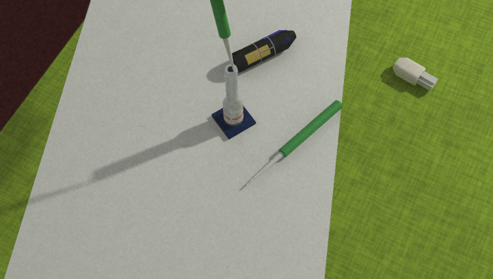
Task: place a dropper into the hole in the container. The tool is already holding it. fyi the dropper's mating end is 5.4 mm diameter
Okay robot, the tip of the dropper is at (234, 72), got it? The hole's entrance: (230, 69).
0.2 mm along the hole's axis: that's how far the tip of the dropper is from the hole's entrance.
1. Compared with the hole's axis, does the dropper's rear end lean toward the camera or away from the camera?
Away
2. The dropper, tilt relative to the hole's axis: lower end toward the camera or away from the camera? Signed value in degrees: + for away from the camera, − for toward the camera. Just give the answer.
-8
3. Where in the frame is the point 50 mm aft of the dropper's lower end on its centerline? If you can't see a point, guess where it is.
(223, 29)
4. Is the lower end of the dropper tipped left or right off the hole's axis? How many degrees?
Right, 7 degrees
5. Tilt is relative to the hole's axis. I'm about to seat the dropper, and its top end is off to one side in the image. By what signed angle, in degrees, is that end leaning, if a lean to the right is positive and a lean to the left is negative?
-7°
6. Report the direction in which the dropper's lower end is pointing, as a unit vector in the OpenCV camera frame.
[0.17, 0.55, 0.82]
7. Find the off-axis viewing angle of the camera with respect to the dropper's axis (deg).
42 degrees
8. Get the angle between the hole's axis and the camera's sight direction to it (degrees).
34 degrees
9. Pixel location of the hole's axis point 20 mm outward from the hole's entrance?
(230, 55)
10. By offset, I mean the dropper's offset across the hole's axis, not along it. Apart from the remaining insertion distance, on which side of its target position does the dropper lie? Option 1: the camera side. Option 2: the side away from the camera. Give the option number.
1
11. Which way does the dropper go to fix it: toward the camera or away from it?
Away from the camera, 3.4 mm.
